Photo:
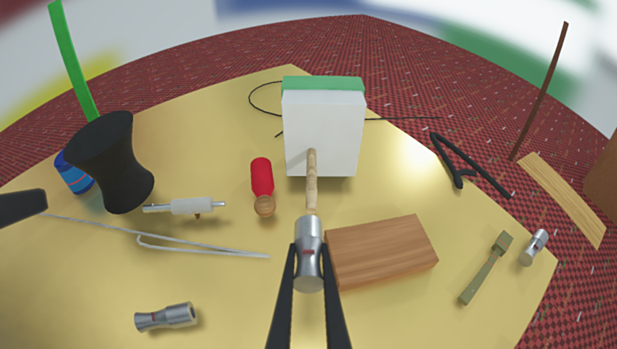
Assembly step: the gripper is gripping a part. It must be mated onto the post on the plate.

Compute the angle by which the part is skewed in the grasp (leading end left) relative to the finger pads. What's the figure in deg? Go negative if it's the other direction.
0

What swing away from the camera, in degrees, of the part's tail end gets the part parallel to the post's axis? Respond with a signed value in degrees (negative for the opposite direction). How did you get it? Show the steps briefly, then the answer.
If it were straight, the part would be seen about 55° from end-on
It's seen about 42° from end-on
Its tail end leans 55 - 42 = 13° toward the camera, so its leading end points away from the camera
Answer: 13

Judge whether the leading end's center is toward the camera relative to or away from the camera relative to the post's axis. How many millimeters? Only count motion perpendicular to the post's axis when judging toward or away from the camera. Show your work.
Leading end at (308, 225), post at (311, 210)
Gap along the axis ≈ 16.0 mm
Pushed straight on, it lands at (308, 203)
Its miss has a component of 6.8 px toward the camera
Scale that way ≈ 0.99 px/mm
Offset = 6.8 / 0.99 = 6.9 mm
Answer: toward, 6.9 mm
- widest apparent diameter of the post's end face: 10 px
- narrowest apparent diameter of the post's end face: 6 px
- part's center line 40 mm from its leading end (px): (308, 281)
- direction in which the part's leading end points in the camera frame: [0.00, -0.52, 0.86]
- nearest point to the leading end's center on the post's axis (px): (311, 231)
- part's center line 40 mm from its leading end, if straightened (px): (307, 290)
